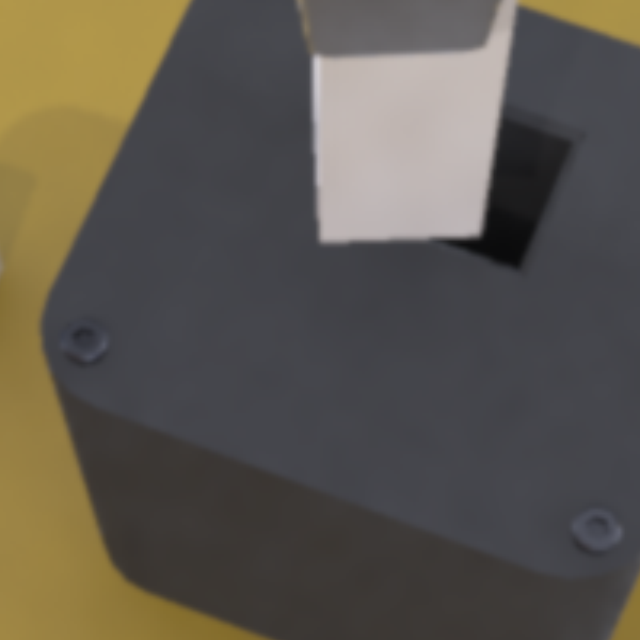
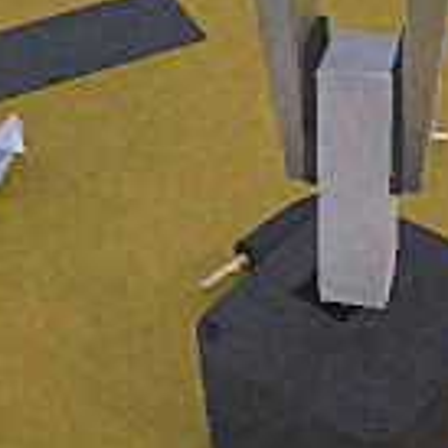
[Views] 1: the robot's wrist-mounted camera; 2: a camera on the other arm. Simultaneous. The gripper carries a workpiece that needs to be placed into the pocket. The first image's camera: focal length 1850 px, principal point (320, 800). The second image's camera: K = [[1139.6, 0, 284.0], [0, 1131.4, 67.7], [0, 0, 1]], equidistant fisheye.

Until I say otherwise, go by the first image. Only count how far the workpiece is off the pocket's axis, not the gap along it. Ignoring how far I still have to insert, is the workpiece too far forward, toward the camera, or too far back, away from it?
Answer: It's too far forward.
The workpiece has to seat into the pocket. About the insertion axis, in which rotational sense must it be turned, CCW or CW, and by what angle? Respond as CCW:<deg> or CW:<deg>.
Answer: CW:24
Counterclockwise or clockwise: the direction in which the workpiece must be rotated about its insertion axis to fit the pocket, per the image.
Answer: clockwise
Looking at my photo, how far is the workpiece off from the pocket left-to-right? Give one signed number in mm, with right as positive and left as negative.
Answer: -7.4 mm
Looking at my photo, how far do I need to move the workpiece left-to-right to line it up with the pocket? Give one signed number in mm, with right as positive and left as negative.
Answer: +7.4 mm
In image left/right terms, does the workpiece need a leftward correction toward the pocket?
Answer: No
